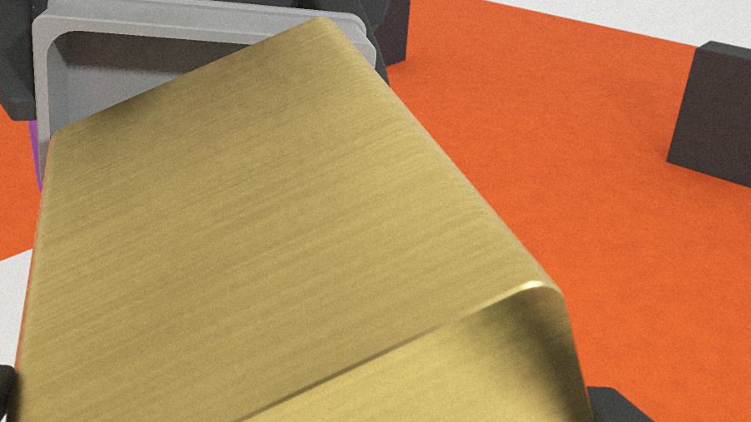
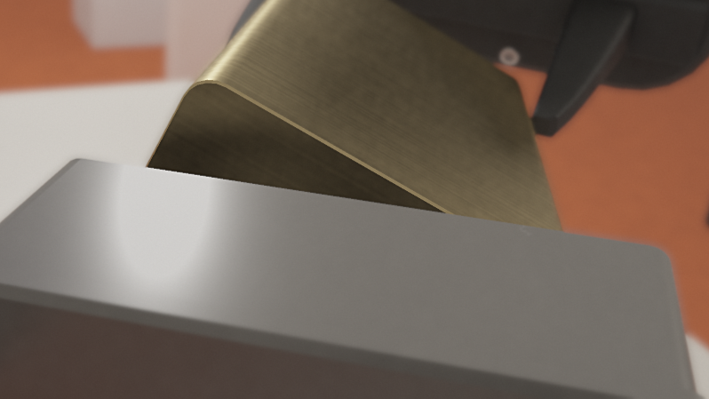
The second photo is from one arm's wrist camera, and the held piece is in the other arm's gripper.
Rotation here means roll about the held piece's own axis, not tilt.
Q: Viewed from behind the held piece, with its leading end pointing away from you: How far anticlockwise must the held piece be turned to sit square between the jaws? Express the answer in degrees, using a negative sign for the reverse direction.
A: -24

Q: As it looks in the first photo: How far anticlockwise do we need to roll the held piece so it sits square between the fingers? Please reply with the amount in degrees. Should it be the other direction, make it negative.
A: -24

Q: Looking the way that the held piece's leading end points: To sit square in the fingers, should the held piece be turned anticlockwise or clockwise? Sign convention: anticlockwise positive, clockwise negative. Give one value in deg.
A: -24
